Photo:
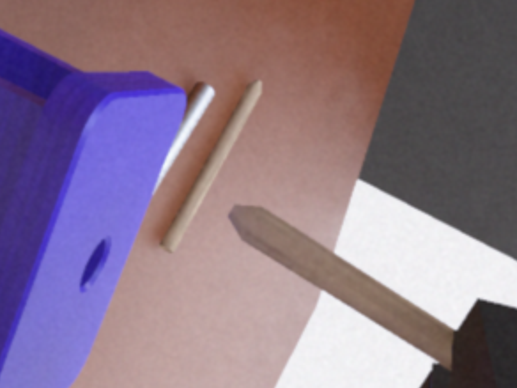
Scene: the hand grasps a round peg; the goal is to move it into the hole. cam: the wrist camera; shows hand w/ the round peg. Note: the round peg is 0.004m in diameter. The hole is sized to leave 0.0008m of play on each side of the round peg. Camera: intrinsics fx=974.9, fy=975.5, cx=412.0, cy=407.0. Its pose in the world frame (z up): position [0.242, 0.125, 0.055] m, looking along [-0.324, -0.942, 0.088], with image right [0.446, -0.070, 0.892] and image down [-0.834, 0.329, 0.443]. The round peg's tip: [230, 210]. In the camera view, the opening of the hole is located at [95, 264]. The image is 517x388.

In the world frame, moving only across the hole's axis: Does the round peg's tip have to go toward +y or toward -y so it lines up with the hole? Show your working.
Move toward the bottom of the picture ≈ 11.1 mm, along [-0.96, 0.29, 0.00]
Move away from the viewer ≈ 1.8 mm, along [-0.29, -0.96, 0.00]
y: 11.1 × 0.29 + 1.8 × -0.96 = 1.5 mm
=> +y

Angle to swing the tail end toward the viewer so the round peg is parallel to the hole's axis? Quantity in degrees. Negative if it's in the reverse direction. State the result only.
9

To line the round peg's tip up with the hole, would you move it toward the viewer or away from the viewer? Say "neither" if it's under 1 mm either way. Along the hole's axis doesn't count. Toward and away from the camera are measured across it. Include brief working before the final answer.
Tip at [230, 210], hole at [95, 264]
Gap along the axis ≈ 10.2 mm
Pushed straight in, it lands at [139, 163]
Its miss has a component of 4.8 px toward the viewer
Scale that way ≈ 2.65 px/mm
Offset = 4.8 / 2.65 = 1.8 mm
=> away

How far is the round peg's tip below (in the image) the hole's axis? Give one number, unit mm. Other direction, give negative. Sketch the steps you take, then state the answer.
Tip at [230, 210], hole at [95, 264]
Gap along the axis ≈ 10.2 mm
Pushed straight in, it lands at [139, 163]
Its miss has a component of 109.4 px toward the top of the picture
Scale that way ≈ 9.83 px/mm
Offset = 109.4 / 9.83 = 11.1 mm
=> -11.1

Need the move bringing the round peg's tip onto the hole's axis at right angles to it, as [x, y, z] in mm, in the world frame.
[-11.2, 1.5, 0.0]

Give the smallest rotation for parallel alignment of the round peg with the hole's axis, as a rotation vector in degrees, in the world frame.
[-7, 7, 0]

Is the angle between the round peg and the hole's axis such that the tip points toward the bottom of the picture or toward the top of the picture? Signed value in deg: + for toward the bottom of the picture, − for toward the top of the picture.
-5

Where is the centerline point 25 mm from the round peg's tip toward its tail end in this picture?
[433, 338]

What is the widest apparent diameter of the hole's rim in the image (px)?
54 px

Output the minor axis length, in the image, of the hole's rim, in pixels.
15 px

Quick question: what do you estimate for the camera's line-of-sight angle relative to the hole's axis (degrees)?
75 degrees

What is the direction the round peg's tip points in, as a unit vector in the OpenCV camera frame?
[-0.83, -0.50, -0.24]
